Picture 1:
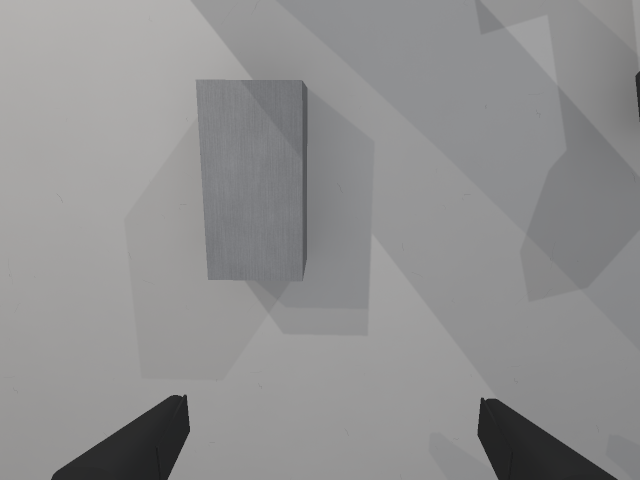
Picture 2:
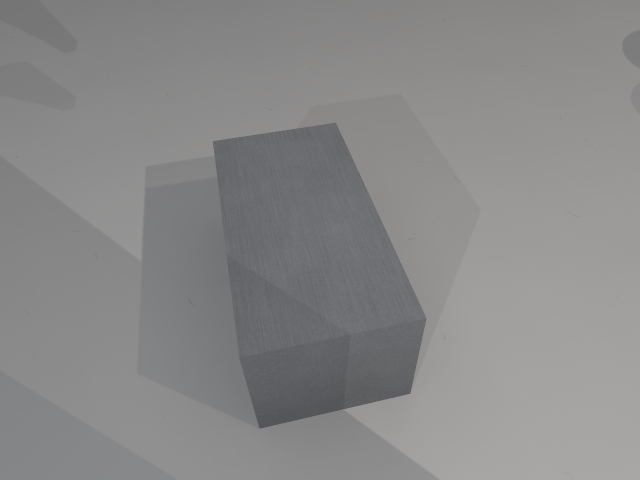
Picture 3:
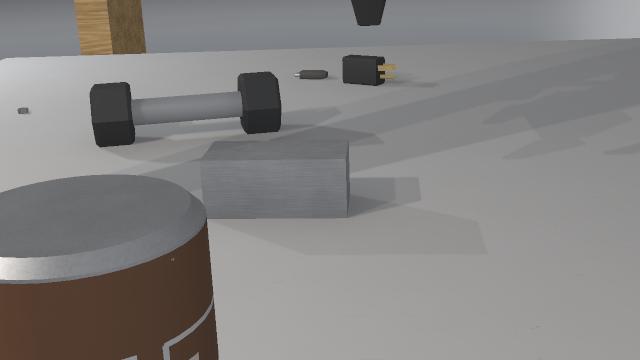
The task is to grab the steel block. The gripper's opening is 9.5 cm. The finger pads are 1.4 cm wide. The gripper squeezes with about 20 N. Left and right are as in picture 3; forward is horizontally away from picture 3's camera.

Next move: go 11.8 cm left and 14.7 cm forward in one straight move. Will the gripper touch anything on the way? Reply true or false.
false
